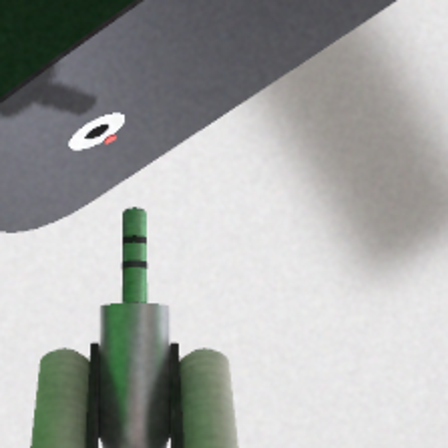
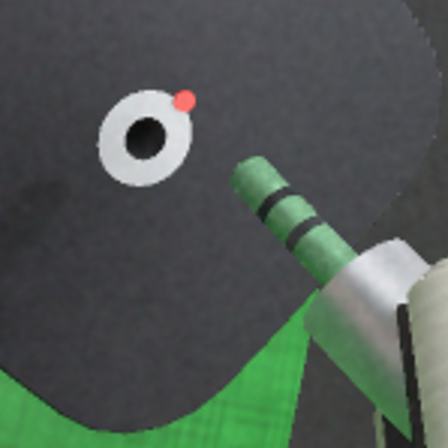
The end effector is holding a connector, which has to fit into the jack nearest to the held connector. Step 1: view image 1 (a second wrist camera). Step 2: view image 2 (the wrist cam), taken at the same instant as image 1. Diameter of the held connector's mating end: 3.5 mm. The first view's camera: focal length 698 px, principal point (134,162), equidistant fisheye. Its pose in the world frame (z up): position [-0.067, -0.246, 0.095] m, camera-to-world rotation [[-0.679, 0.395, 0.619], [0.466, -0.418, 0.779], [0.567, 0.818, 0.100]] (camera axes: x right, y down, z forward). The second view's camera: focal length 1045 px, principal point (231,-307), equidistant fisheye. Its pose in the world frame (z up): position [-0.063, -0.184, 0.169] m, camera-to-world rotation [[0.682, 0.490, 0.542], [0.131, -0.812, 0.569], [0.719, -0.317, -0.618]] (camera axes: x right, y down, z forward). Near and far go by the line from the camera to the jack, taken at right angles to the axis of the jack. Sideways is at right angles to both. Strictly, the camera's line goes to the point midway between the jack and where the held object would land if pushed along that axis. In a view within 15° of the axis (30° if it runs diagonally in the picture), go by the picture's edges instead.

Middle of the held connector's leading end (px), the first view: (134,209)
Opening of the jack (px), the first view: (97,131)
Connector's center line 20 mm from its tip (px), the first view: (134,350)
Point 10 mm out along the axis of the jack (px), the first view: (129,190)
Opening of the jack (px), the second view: (145,138)
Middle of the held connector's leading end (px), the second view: (244,168)
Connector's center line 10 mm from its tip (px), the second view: (322,252)
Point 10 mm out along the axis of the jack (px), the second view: (198,173)
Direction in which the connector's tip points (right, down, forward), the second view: [-0.57, -0.37, 0.73]
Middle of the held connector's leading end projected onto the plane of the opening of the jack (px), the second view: (175,128)
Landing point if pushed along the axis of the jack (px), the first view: (96,140)
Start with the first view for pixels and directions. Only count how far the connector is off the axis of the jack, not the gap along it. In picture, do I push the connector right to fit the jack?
Yes
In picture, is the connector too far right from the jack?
No
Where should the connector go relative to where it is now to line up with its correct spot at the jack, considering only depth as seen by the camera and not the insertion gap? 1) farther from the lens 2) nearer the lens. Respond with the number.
2
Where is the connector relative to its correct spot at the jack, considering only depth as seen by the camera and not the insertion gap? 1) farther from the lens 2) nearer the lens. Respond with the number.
1
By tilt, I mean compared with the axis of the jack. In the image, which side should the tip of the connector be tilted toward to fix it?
Left
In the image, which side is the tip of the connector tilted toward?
Right
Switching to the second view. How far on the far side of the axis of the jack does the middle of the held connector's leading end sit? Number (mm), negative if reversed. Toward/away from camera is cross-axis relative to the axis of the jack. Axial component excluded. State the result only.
2
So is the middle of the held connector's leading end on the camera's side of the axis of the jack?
No
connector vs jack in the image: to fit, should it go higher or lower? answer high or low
low
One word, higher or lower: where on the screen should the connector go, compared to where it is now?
lower
